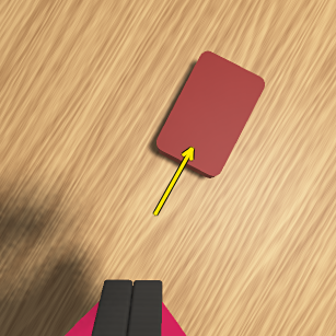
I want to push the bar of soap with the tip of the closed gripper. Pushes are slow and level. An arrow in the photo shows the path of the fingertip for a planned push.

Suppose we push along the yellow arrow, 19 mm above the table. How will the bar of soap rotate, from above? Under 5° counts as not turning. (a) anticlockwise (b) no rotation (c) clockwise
b
